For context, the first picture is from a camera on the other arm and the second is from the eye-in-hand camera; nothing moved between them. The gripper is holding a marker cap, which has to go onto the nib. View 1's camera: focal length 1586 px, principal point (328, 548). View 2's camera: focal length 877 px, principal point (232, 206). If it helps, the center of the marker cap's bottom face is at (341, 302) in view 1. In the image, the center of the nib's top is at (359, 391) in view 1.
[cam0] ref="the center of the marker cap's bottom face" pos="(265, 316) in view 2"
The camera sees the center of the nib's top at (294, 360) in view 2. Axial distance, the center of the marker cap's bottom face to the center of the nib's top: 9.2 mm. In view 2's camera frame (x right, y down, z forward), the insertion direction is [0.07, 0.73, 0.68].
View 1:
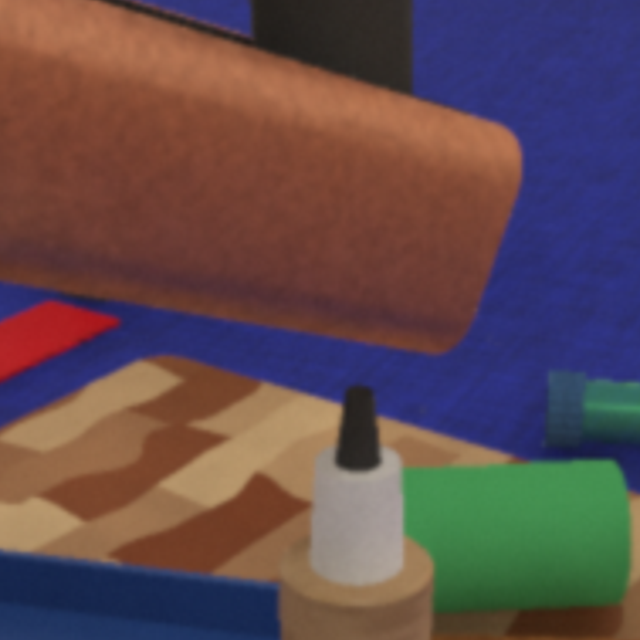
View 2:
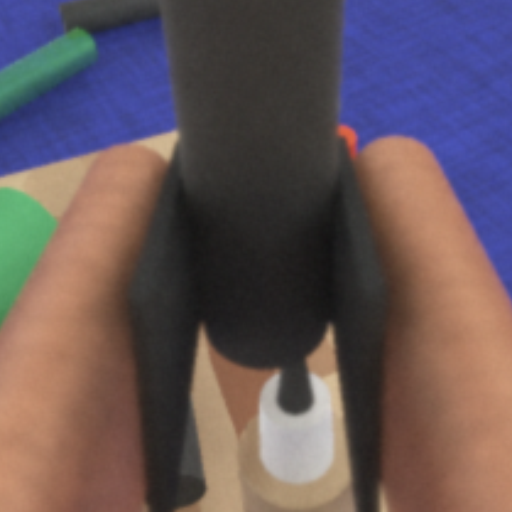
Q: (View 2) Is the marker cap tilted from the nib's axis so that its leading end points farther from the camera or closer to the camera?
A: farther
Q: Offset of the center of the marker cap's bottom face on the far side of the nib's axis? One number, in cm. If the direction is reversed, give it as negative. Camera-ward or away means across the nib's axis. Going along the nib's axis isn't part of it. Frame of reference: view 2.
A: -0.02
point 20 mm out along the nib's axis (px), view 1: (362, 212)
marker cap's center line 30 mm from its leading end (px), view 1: (331, 17)
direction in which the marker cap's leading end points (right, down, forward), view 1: [0.03, 0.84, 0.54]
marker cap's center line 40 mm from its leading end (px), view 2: (254, 51)
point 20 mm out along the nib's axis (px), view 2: (290, 253)
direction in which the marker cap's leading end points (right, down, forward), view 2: [0.05, 0.69, 0.72]
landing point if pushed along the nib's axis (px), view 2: (268, 362)
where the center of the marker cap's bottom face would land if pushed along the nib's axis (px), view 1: (340, 381)
